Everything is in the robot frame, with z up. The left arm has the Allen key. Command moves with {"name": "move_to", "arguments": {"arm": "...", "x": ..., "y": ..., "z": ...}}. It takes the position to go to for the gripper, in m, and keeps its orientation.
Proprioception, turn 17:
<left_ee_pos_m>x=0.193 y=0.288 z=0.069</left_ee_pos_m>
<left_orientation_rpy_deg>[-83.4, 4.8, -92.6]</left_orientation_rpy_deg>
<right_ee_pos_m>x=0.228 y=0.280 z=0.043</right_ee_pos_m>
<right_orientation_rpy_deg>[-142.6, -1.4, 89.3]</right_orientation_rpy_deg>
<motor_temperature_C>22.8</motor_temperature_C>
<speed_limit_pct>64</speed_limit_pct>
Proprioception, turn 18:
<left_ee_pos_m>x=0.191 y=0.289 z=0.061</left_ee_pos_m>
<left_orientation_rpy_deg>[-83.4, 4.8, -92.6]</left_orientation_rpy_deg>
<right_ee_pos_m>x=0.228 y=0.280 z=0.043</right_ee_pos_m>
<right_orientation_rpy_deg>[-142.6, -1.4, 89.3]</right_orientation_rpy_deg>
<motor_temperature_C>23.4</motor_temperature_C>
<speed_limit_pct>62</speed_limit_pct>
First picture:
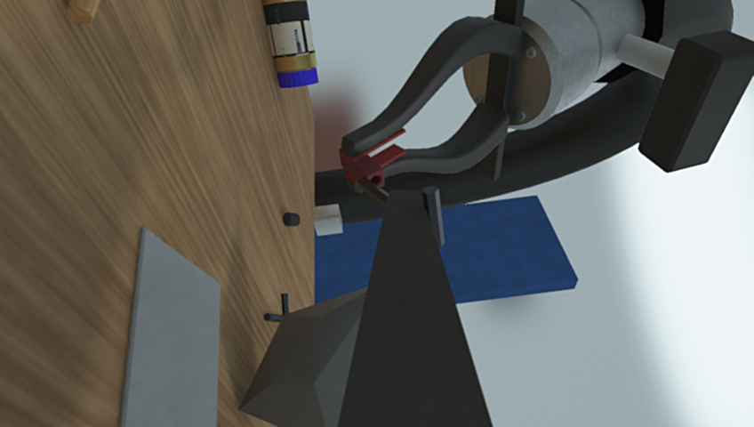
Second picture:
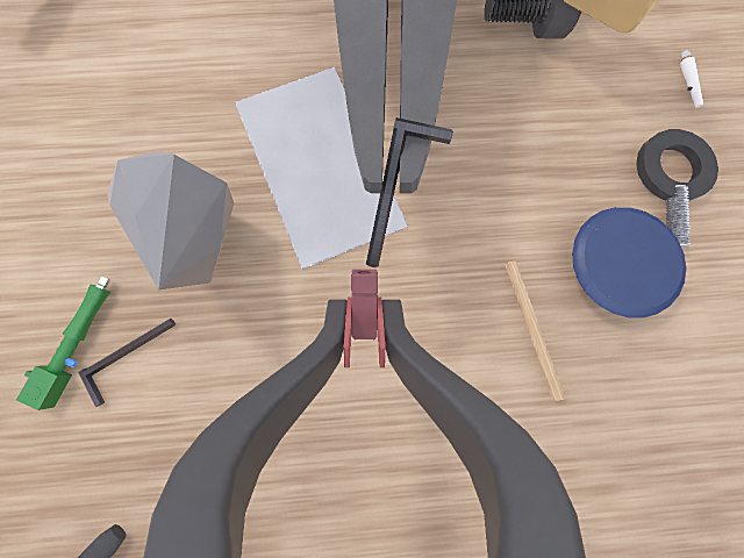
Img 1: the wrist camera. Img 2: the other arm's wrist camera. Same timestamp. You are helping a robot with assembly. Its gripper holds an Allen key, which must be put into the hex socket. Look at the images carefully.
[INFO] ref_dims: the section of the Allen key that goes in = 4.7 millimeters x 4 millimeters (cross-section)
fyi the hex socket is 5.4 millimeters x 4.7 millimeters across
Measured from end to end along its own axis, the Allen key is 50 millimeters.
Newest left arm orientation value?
[-83.4, 4.8, -92.6]

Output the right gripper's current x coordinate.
0.228 m
